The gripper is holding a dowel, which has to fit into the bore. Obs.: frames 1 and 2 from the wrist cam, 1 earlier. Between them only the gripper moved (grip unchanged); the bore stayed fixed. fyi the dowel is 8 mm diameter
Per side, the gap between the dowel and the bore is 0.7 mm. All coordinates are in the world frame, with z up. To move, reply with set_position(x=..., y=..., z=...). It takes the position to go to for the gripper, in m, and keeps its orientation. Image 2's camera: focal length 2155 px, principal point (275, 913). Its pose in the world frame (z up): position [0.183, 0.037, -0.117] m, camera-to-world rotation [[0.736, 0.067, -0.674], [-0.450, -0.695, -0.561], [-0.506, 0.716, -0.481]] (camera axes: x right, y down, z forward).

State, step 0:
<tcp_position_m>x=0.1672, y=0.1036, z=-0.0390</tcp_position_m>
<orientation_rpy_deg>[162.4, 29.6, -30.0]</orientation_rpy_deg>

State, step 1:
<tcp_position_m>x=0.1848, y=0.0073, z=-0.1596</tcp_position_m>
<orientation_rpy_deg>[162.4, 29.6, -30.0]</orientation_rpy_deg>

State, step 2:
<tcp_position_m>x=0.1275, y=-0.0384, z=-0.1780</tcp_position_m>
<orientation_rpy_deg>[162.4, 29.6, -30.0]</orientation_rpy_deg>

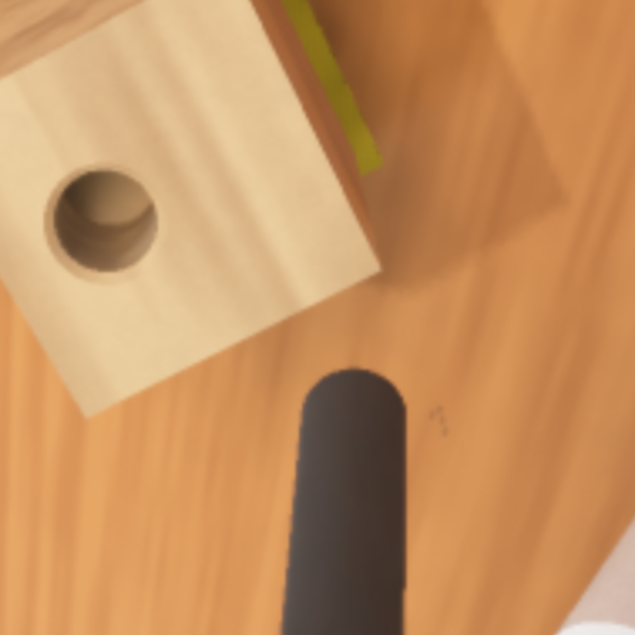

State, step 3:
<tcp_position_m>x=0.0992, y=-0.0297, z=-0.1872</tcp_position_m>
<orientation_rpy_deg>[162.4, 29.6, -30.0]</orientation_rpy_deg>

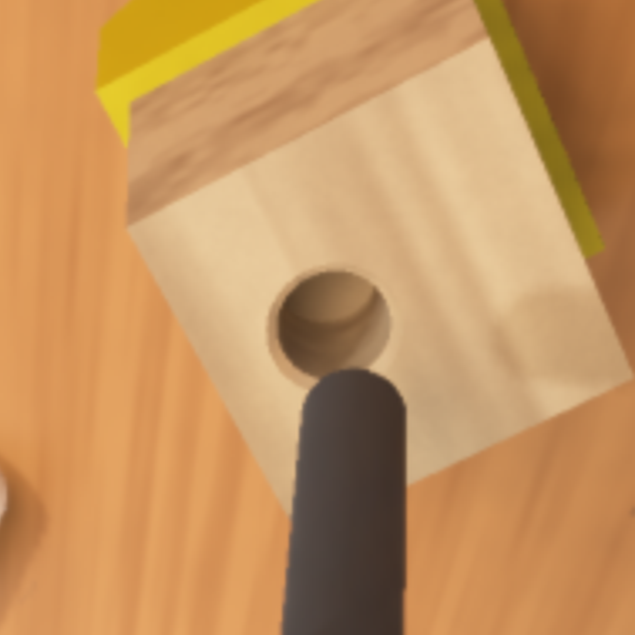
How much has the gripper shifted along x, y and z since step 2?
x=-0.0283, y=0.0087, z=-0.0092
